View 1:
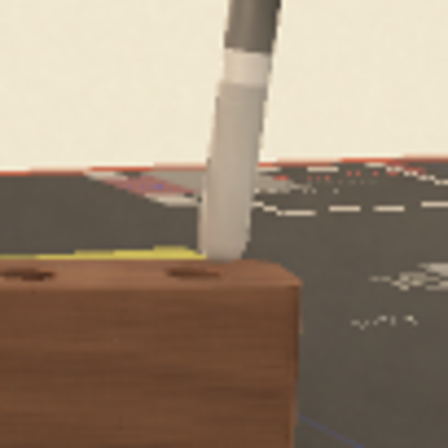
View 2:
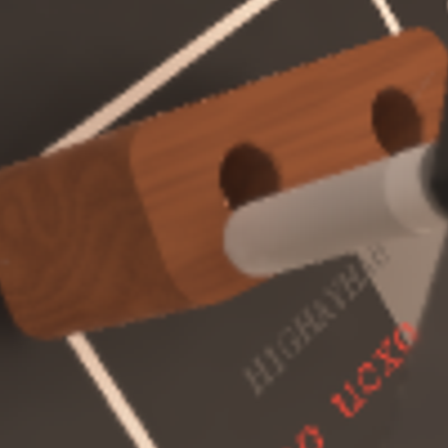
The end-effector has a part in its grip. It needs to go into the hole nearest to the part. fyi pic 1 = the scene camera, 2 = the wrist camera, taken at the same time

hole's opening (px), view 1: (194, 273)
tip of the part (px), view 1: (218, 262)
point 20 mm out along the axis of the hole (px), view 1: (199, 162)
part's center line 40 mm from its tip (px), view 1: (248, 48)
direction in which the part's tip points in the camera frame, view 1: [-0.13, 0.99, 0.08]
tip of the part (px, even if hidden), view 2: (239, 245)
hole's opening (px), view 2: (253, 183)
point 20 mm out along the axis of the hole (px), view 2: (363, 152)
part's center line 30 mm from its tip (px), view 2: (393, 198)
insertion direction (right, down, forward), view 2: [-0.75, 0.17, 0.63]
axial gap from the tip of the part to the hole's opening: 0.5 mm
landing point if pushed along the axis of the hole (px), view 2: (236, 246)
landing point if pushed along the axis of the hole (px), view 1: (218, 265)

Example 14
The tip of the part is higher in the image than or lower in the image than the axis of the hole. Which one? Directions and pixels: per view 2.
lower

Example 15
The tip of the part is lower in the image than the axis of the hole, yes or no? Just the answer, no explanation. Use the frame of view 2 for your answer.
yes

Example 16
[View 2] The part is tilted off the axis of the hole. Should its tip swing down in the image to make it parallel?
no

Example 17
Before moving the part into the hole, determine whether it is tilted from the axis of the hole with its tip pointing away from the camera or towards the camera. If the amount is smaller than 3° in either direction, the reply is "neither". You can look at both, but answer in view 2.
away

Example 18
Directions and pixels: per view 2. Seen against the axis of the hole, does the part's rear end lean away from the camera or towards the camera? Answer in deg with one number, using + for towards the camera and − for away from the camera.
5

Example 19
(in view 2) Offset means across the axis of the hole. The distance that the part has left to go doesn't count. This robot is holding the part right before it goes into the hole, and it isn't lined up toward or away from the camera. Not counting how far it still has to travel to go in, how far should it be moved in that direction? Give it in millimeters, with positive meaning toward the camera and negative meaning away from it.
-5.6 mm

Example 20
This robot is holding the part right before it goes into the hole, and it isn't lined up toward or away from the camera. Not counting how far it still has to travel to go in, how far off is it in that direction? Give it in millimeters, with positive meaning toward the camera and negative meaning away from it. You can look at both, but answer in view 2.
+5.6 mm
